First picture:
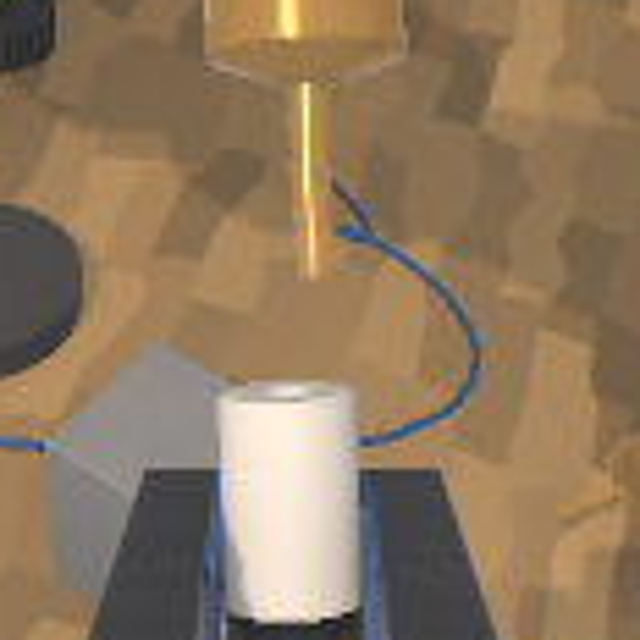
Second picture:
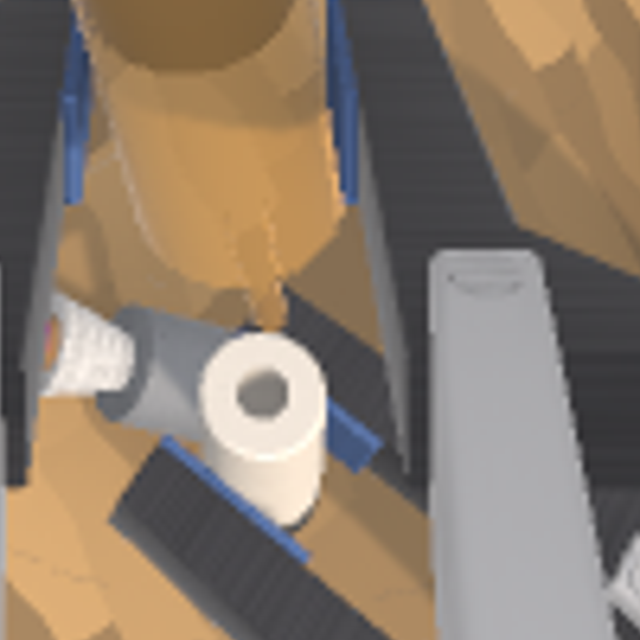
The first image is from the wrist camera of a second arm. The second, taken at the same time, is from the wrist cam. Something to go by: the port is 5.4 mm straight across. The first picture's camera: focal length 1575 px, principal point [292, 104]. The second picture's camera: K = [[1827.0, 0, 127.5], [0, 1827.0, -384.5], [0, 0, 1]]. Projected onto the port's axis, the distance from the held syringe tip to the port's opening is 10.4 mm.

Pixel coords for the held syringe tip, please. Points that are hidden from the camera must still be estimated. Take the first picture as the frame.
[314, 279]

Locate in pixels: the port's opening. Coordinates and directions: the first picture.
[286, 391]

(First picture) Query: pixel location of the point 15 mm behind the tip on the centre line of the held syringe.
[308, 124]

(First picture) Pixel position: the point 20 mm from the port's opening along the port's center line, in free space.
[278, 180]

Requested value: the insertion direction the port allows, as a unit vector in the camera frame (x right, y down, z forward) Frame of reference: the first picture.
[0.04, 1.00, -0.02]

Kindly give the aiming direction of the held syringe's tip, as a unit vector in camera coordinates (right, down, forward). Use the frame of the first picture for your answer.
[0.04, 0.98, -0.18]

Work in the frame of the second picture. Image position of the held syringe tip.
[269, 316]

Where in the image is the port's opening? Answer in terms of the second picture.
[262, 392]

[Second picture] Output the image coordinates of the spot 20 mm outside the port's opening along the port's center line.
[263, 304]

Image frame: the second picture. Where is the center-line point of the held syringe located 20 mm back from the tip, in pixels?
[242, 201]

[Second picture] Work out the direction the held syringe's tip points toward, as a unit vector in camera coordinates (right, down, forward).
[0.17, 0.77, 0.62]

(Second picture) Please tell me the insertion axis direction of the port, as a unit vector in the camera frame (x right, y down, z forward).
[0.05, 0.71, 0.70]

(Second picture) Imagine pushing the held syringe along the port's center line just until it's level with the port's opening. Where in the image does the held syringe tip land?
[269, 361]

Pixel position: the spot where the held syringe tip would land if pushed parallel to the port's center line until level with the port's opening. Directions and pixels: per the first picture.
[318, 388]

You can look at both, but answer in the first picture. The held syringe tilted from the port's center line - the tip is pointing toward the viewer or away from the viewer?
toward

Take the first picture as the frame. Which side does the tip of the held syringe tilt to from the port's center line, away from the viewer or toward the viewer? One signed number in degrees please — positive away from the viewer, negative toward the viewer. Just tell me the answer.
-9

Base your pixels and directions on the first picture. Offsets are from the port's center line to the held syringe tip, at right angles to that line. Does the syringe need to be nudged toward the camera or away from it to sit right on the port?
Toward it

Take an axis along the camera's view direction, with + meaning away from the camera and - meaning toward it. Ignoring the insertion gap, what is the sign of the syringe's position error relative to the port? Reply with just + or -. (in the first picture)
+

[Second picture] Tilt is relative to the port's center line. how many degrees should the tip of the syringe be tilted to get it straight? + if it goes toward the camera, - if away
-5°

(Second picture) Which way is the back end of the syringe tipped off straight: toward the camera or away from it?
The back end is tipped away from the camera.

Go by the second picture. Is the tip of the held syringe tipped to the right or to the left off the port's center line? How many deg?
8 degrees right

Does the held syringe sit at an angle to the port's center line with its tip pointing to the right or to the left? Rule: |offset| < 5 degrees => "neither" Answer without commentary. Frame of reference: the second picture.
right
